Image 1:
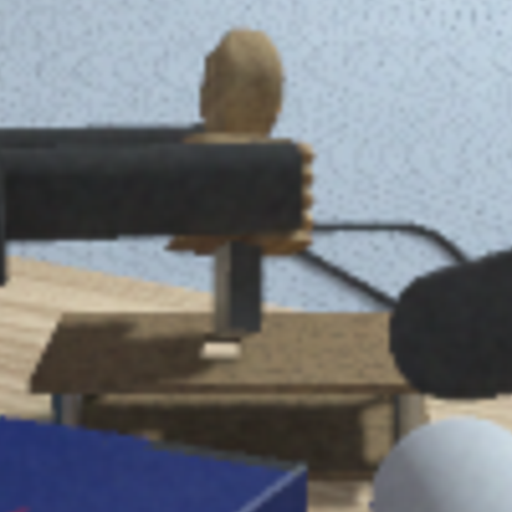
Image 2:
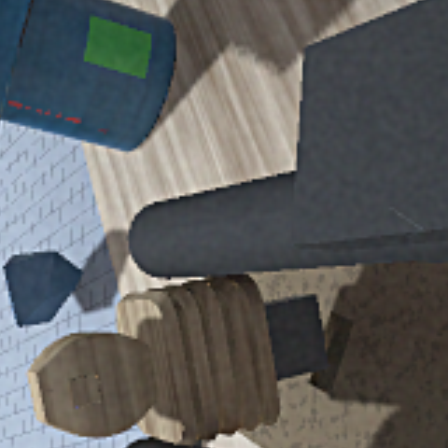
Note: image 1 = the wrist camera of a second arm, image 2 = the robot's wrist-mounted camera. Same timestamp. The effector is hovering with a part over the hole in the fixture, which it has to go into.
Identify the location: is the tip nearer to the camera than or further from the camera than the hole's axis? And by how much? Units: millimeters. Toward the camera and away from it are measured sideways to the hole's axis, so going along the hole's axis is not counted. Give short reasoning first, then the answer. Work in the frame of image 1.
Image 1: tip at (236, 334), hole at (220, 344)
Image 2: tip at (313, 330), hole at (330, 353)
Let g be the gap along the axis, d the offset away from image 1's camera, and s the offset to the right in image 1
s ≈ 2.7 mm
In image 1 it looks 1.6 mm out along the axis: 0.96 g + 0.28 d = 1.6
In image 2 it looks -3.3 mm across the axis (down is positive): 0.99 d - 0.14 s = -3.3
Solving: g = 2.5 mm, d = -3.0 mm
Answer: 3.0 mm nearer
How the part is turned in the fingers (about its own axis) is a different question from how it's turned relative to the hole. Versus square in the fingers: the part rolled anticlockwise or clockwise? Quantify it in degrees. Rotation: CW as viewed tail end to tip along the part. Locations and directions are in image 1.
1° clockwise
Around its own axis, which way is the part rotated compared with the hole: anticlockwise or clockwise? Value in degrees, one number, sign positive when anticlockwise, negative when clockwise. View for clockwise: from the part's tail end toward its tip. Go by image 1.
15
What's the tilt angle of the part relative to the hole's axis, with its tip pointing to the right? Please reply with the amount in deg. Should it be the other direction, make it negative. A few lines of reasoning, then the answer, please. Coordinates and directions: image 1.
Tip at (236, 334)
50 mm back along its center line: (242, 35)
If it were straight, that would be at (230, 26)
The difference has a component of 12.5 px to the right
At about 6.09 px/mm, that's 12.5 / 6.09 = 2.1 mm
Its tail end leans asin(2.1 / 50) = 2° that way, so its tip points to the left
Answer: -2
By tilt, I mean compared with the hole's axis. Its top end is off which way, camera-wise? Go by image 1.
Away from the camera.
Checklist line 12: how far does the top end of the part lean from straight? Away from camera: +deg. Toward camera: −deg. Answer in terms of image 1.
21°
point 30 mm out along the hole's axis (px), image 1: (216, 168)
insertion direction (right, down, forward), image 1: [0.00, 0.89, 0.45]
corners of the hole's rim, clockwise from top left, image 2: (331, 311), (354, 321), (330, 395), (308, 383)
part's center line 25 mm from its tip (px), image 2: (181, 362)
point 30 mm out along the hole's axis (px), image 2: (180, 328)
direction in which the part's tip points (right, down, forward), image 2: [0.93, -0.22, 0.30]
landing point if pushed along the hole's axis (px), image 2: (325, 332)
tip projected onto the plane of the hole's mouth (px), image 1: (236, 348)
